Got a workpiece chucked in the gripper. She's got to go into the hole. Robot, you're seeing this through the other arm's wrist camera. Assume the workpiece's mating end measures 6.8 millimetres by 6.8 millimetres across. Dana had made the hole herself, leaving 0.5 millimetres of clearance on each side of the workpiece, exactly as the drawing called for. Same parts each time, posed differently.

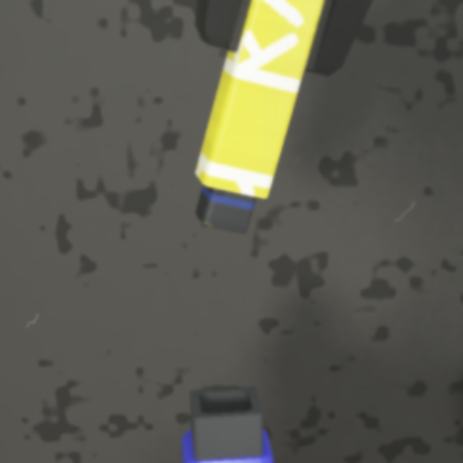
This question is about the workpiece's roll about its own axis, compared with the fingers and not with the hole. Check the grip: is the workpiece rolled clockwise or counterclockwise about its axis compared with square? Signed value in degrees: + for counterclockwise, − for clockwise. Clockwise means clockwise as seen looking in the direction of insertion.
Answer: 0

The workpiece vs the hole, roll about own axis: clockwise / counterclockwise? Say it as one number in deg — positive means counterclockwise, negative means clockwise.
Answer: +8

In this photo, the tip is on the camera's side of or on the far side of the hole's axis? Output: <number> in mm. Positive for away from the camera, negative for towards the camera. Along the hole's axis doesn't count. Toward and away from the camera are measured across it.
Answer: -1.4
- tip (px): (220, 224)
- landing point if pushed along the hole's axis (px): (225, 405)

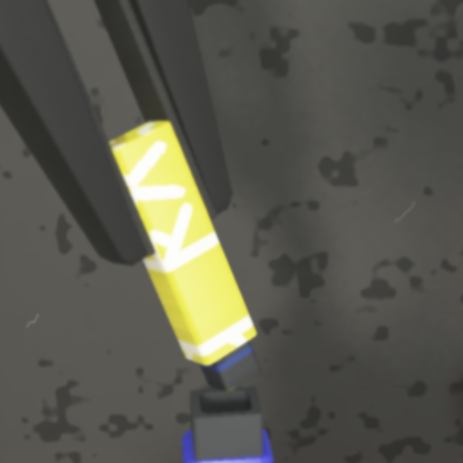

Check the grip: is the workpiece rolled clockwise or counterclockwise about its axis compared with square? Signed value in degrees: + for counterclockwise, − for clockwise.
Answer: -4

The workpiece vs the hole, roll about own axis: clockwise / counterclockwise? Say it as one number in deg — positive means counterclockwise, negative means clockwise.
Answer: +27

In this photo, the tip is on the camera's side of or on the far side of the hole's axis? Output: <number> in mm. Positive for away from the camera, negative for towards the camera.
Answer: +1.1
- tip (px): (235, 378)
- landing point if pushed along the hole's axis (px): (235, 398)

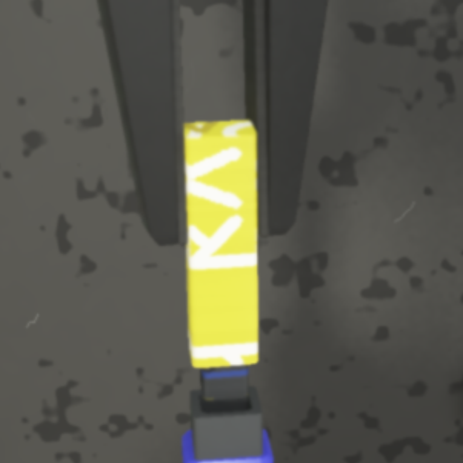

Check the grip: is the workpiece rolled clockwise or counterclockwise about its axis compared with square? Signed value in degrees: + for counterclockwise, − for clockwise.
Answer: -7

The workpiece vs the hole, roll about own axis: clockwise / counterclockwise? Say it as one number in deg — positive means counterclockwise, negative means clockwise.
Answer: +2

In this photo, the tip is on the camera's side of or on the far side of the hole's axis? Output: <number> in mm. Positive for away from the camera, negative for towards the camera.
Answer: -1.4
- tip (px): (223, 388)
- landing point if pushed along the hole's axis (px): (224, 405)

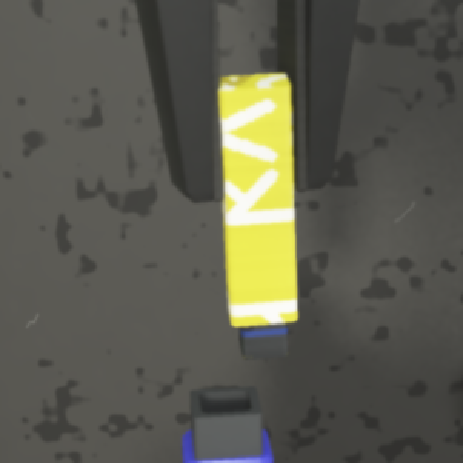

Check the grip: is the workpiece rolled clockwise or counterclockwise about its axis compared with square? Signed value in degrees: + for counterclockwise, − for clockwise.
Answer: -16

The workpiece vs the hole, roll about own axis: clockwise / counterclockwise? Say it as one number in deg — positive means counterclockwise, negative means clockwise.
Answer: 0

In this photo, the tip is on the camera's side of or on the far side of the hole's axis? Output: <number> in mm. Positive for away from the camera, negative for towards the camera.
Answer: -2.2
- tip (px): (263, 348)
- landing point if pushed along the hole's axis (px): (264, 406)

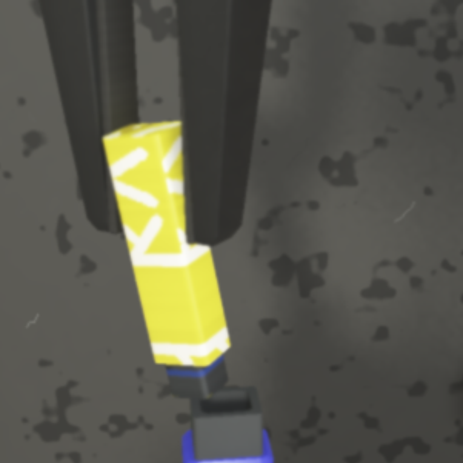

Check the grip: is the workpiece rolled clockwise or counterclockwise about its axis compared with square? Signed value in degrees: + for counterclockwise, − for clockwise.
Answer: 0

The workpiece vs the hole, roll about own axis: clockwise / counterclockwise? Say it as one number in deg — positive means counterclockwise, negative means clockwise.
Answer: -35

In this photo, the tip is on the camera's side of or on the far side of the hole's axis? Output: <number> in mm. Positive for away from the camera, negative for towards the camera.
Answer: -0.5
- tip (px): (200, 389)
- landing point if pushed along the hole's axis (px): (201, 403)

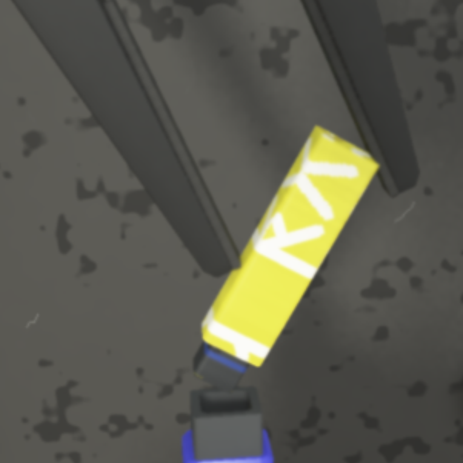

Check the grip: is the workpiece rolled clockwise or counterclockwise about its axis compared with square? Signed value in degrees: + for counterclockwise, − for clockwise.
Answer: -2

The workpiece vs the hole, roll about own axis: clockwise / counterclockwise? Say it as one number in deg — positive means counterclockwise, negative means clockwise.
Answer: -2

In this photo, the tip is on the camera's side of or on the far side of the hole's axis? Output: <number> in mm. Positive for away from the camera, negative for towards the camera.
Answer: -0.1
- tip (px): (212, 376)
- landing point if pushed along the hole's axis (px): (212, 402)

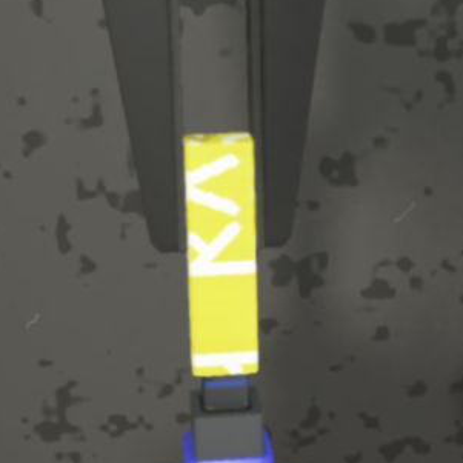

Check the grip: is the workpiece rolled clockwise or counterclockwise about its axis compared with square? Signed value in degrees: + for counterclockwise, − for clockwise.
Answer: 0

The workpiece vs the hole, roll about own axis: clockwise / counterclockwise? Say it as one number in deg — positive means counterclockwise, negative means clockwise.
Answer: 0

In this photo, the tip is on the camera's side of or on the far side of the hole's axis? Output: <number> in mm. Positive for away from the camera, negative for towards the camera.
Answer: 0.0
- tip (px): (225, 400)
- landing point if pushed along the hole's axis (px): (225, 401)

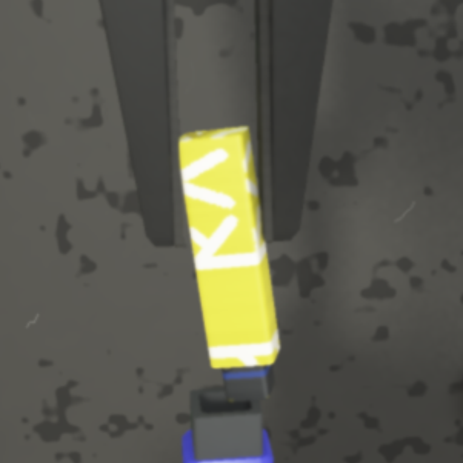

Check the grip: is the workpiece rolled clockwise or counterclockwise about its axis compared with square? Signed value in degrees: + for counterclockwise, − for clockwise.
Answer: -16

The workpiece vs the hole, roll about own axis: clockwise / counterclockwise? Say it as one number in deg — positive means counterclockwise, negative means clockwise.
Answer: -16

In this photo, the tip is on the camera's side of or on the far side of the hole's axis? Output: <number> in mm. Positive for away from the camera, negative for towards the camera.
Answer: +1.9
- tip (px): (251, 392)
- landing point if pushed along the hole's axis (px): (251, 395)
